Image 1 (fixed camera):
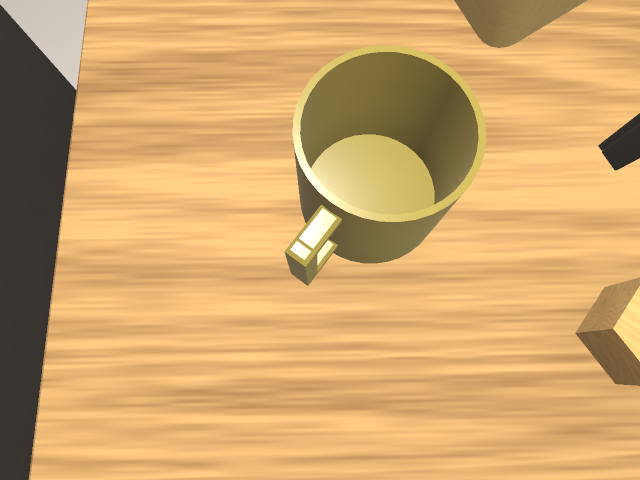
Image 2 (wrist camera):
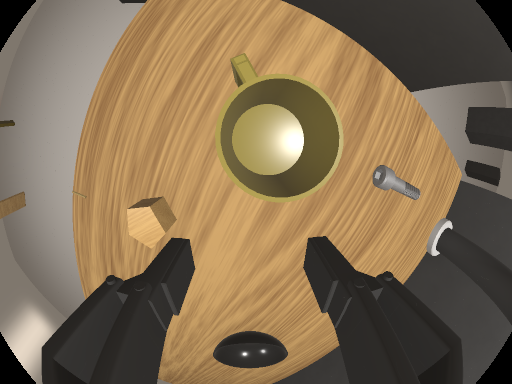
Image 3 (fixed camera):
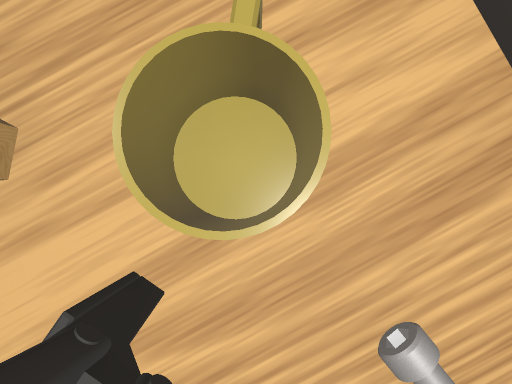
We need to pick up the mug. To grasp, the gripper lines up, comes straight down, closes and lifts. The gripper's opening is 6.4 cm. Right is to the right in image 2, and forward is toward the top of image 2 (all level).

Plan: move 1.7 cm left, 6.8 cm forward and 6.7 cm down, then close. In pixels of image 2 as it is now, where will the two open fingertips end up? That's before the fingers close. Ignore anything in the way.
[189, 135] and [265, 133]

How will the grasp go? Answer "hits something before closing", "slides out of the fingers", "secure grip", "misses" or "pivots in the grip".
secure grip
